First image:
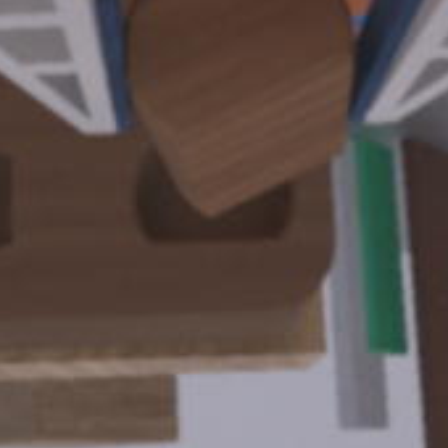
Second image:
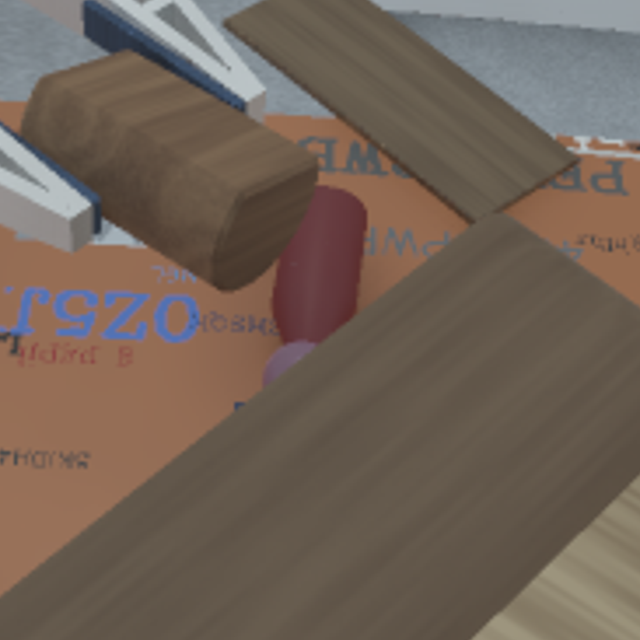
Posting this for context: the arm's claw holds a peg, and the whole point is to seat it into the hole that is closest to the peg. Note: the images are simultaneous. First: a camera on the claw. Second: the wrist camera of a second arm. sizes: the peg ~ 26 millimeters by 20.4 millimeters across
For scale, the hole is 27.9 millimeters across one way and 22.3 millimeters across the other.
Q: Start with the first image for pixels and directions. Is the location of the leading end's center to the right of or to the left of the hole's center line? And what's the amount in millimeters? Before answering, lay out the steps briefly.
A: Leading end at (254, 143), hole at (212, 191)
Gap along the axis ≈ 31.2 mm
Pushed straight in, it lands at (242, 200)
Its miss has a component of 30.9 px to the right
Scale that way ≈ 5.67 px/mm
Offset = 30.9 / 5.67 = 5.4 mm
Final answer: Right, 5.4 mm
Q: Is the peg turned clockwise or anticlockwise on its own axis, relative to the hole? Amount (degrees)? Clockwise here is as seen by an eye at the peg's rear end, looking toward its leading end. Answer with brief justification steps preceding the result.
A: Across its leading end, its midline runs from (180, 179) to (329, 106)
Matched to the hole, that would run from (173, 149) to (337, 136)
So it's rolled about 23° anticlockwise
Final answer: Anticlockwise, 23°
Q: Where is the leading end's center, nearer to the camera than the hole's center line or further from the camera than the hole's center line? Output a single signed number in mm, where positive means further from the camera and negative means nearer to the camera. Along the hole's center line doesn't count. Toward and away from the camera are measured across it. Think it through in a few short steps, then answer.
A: The first image: leading end at (254, 143), hole at (212, 191)
The second image: leading end at (270, 218), hole at (406, 366)
Let g be the gap along the axis, d the offset away from the first image's camera, and s the offset to the right in the first image
s ≈ 5.5 mm
In the first image it looks 7.7 mm out along the axis: 0.28 g + 0.96 d - 0.05 s = 7.7
In the second image it looks 28.8 mm out along the axis: 0.94 g - 0.32 d - 0.14 s = 28.8
Solving: g = 31.2 mm, d = -0.8 mm
Final answer: -0.8
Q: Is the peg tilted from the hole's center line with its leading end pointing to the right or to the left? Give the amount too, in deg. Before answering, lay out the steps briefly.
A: Leading end at (254, 143)
30 mm back along its center line: (240, 69)
If it were straight, that would be at (271, 61)
The difference has a component of 29.5 px to the left
At about 8.49 px/mm, that's 29.5 / 8.49 = 3.5 mm
Its rear end leans asin(3.5 / 30) = 7° that way, so its leading end points to the right
Final answer: Right, 7°
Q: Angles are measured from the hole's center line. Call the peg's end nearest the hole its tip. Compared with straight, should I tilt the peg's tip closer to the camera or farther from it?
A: Closer to the camera.
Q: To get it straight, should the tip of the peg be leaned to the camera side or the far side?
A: Lean it 3° to the camera side.
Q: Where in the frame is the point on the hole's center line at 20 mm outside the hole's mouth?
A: (216, 157)
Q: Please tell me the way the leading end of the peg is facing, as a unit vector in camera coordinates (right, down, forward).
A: [0.15, 0.15, 0.98]
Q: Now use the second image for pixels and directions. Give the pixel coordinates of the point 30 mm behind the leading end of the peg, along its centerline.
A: (114, 125)
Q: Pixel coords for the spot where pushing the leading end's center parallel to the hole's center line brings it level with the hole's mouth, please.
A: (432, 338)
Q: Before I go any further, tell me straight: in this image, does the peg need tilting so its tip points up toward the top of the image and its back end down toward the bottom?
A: No
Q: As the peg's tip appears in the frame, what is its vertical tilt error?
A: Tip tilted up
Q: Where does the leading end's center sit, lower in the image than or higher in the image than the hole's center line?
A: Higher
